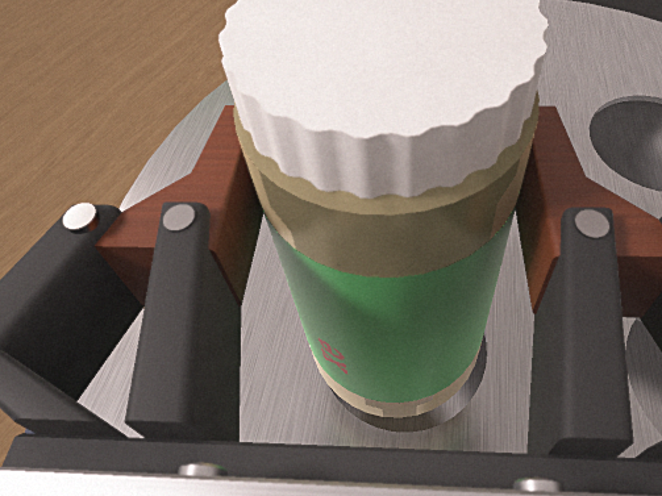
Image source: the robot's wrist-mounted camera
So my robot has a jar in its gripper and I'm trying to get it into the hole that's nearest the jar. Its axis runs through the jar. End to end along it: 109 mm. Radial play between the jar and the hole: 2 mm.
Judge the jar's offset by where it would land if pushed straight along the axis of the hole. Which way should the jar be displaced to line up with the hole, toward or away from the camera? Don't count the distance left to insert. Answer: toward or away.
away

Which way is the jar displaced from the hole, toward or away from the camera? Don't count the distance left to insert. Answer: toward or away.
toward

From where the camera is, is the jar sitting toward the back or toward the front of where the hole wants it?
front

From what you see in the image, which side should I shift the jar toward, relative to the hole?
The right
